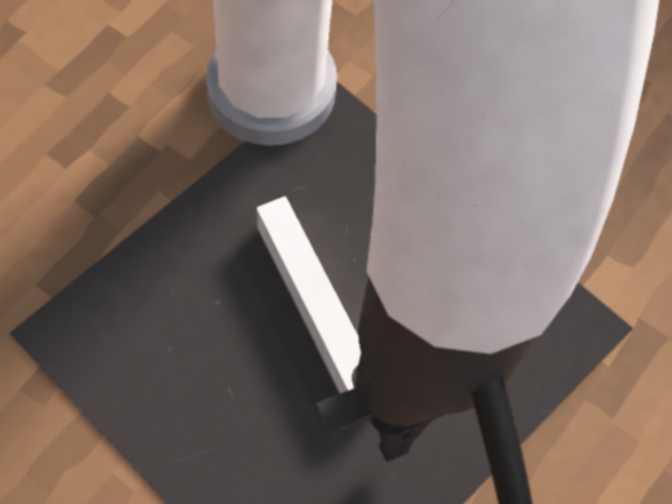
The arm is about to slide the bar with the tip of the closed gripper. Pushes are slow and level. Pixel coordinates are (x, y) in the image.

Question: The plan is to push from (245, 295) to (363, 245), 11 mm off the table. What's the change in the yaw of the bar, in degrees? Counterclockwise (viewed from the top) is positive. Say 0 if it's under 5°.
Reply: -44
